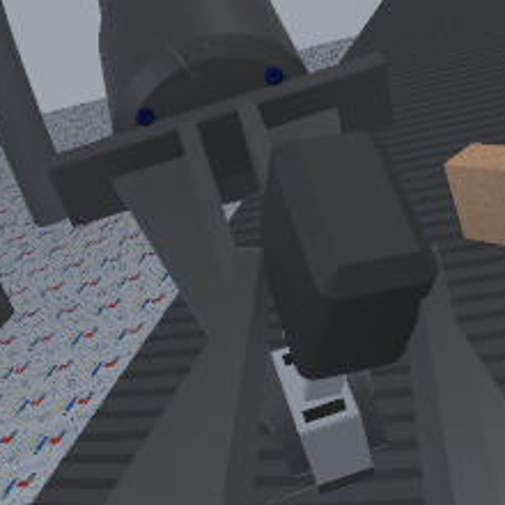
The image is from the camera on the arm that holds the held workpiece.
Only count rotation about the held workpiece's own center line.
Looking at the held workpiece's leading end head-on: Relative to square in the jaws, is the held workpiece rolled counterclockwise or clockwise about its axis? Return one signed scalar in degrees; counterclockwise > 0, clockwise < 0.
-17

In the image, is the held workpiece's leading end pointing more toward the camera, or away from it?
away
